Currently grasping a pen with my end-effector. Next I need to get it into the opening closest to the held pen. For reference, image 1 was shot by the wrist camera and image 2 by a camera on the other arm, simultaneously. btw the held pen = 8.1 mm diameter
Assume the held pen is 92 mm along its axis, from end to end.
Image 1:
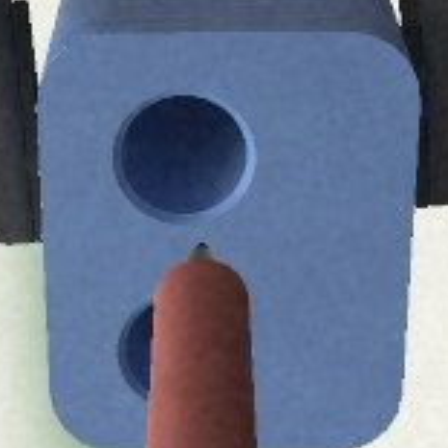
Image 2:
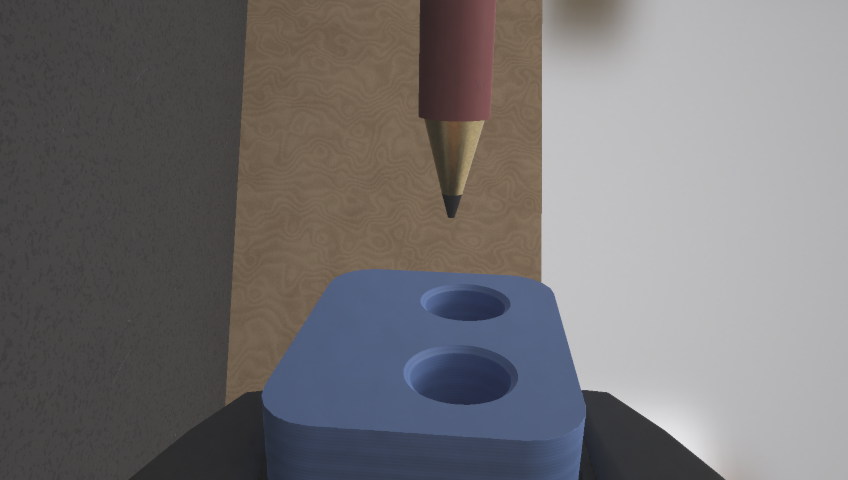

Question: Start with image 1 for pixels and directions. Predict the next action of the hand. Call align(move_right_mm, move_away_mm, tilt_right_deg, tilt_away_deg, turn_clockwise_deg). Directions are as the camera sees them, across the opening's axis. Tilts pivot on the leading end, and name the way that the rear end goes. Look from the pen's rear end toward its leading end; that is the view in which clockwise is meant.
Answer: align(-1.8, -0.8, 0, 0, 0)
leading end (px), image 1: (201, 246)
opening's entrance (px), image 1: (183, 158)
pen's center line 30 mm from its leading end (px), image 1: (201, 405)
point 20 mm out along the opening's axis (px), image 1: (182, 237)
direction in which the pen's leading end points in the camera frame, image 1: [0.04, -0.47, 0.88]
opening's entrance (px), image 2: (460, 372)
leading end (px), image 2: (451, 217)
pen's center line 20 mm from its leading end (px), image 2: (456, 39)
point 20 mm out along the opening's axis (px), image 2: (466, 221)
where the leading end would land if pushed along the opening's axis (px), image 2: (446, 368)
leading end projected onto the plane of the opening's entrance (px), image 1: (201, 165)
